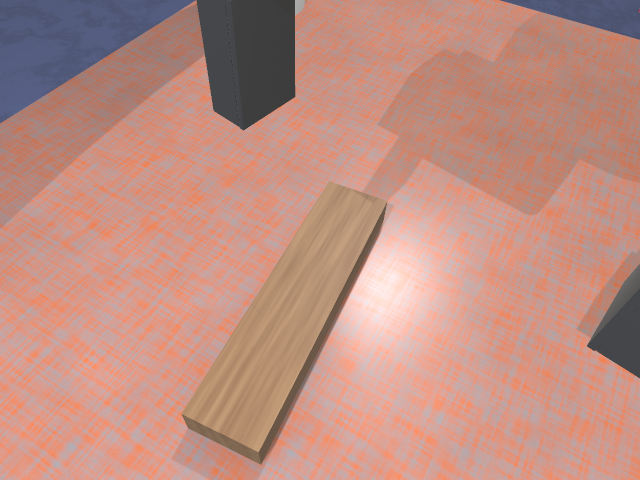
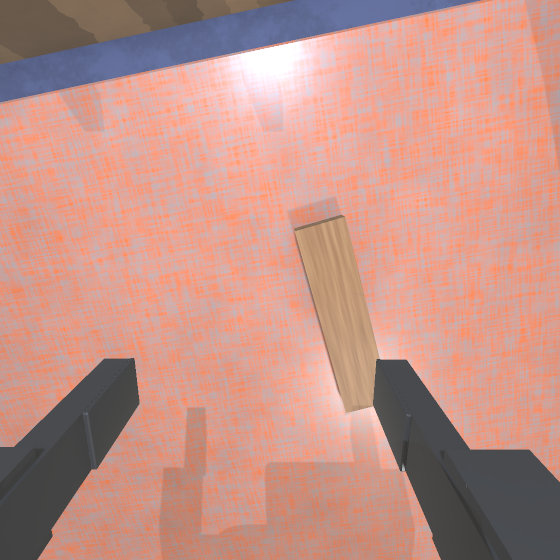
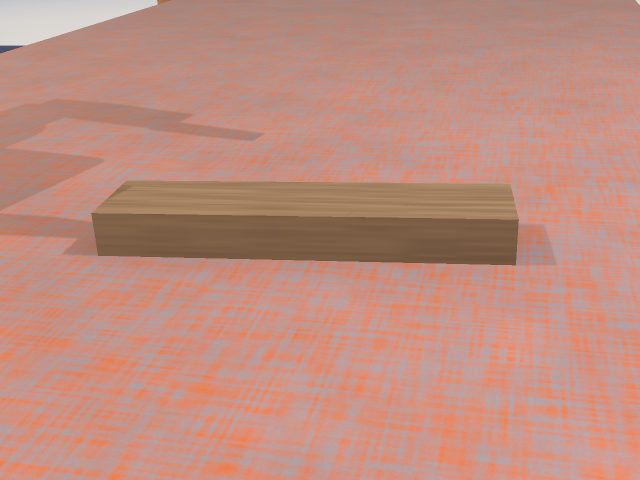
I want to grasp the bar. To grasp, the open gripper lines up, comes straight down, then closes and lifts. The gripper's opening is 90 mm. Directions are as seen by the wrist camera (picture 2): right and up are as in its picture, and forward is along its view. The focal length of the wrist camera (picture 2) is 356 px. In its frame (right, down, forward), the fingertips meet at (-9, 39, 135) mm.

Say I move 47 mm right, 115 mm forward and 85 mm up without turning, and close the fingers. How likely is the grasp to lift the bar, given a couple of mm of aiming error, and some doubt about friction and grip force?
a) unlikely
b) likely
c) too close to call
c

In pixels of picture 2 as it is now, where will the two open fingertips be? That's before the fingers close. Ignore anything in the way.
(269, 213) and (397, 213)

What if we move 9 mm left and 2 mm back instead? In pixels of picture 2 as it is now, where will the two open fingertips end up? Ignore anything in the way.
(111, 382) and (351, 383)

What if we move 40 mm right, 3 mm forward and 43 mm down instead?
(242, 489) and (475, 491)

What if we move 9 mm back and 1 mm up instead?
(127, 385) and (381, 386)

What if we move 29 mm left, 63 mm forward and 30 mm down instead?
(130, 402) and (292, 403)

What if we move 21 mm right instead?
(192, 380) and (429, 382)

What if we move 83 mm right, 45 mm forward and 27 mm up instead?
(337, 302) and (515, 303)

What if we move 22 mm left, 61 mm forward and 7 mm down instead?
(142, 361) and (304, 361)
